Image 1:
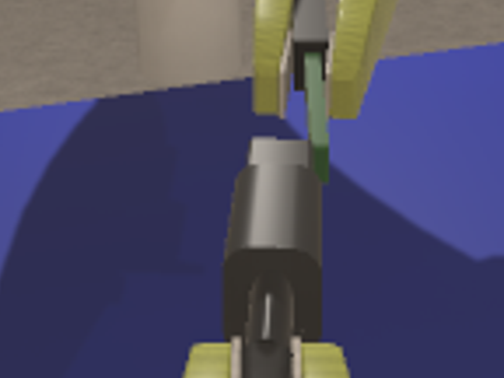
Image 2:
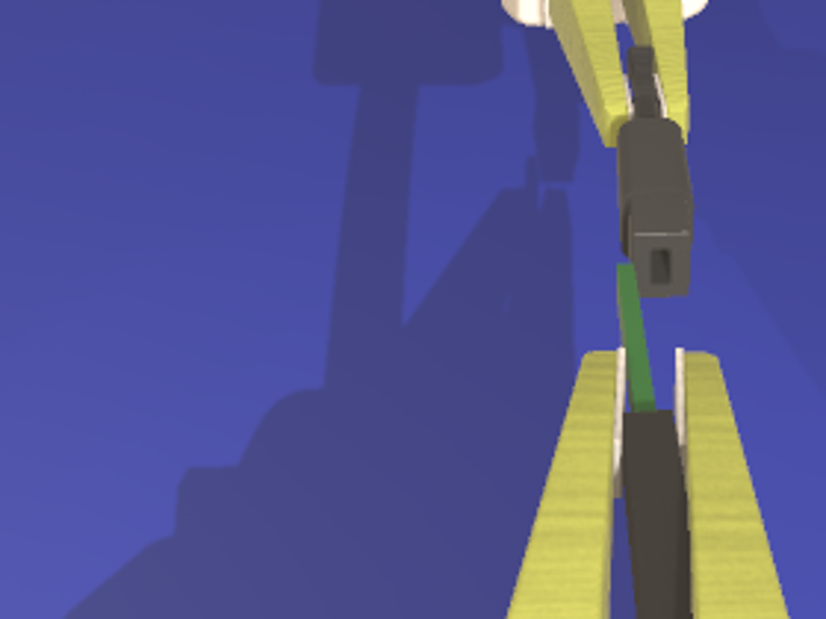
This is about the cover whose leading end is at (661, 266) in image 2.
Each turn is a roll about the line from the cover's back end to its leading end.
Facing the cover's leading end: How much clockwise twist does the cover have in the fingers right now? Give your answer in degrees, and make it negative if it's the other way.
0
